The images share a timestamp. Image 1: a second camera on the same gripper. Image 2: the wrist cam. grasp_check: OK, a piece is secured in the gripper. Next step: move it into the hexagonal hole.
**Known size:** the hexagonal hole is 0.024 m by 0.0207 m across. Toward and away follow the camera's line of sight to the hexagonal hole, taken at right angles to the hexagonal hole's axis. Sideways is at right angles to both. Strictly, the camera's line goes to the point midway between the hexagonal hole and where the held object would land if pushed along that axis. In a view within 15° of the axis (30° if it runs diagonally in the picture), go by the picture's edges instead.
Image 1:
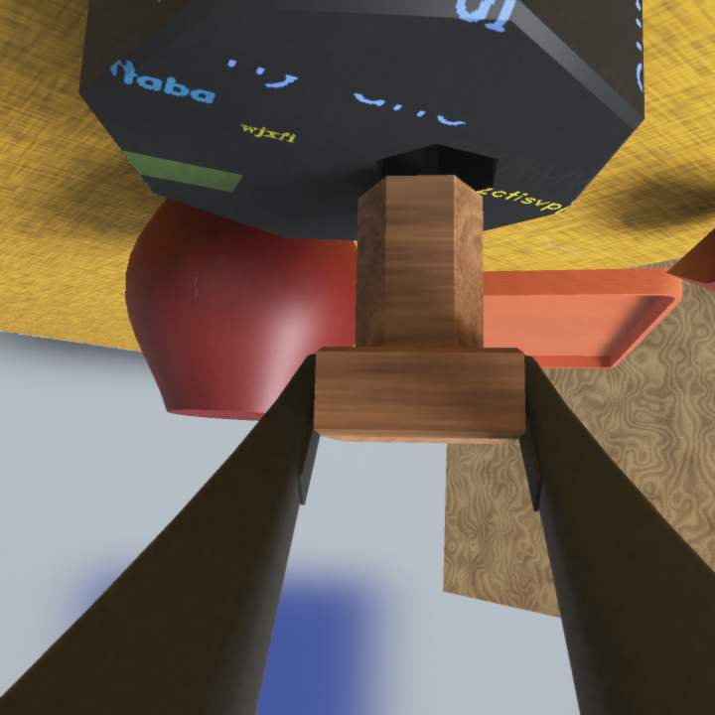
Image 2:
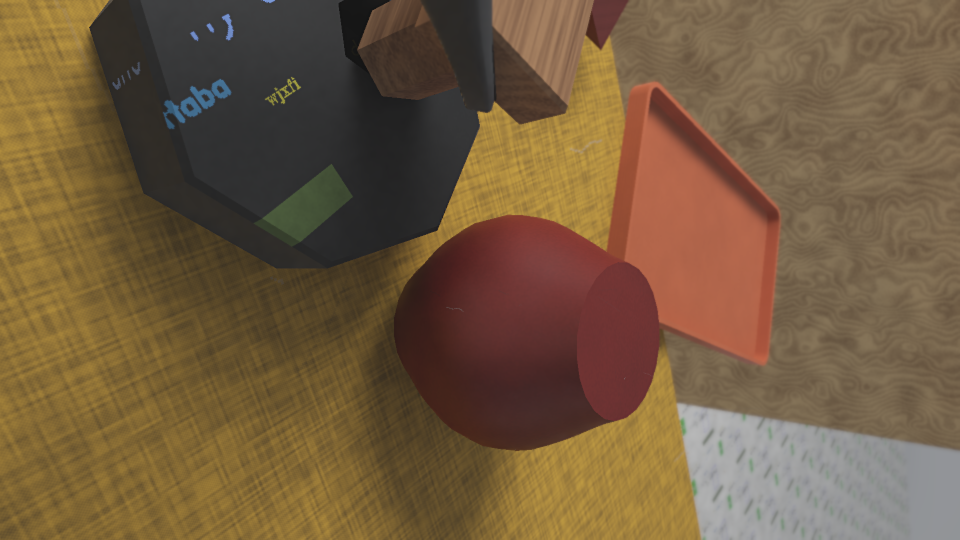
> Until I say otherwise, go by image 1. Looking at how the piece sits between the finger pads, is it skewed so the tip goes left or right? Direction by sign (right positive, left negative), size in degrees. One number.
0
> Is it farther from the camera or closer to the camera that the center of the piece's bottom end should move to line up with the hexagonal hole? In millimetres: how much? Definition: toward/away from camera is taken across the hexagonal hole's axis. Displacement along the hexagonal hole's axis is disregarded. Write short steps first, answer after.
Image 1: tip at (419,197), hexagonal hole at (436,174)
Image 2: tip at (396,56), hexagonal hole at (377,35)
Let g be the gap along the axis, d the offset away from image 1's camera, and s the offset to the right in image 1
s ≈ -3.0 mm
In image 1 it looks 4.2 mm out along the axis: 0.91 g + 0.41 d + 0.01 s = 4.2
In image 2 it looks 6.2 mm across the axis (down is positive): 0.83 d - 0.56 s = 6.2
Solving: g = 2.2 mm, d = 5.4 mm
Answer: 5.4 mm closer
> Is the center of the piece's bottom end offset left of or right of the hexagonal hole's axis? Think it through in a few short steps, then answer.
Tip at (419,197), hexagonal hole at (436,174)
Gap along the axis ≈ 2.2 mm
Pushed straight in, it lands at (420,186)
Its miss has a component of 16.1 px left
Scale that way ≈ 5.46 px/mm
Offset = 16.1 / 5.46 = 2.9 mm
Answer: Left
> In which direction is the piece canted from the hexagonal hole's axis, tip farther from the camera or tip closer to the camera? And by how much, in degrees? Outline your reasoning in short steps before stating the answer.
If it were straight, the piece would be seen about 68° from end-on
It's seen about 68° from end-on
Its rear end leans 68 - 68 = 0°
Answer: 0 degrees
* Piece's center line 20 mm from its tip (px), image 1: (419,301)
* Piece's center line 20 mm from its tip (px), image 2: (451,33)
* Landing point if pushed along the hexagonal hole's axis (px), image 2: (390,59)
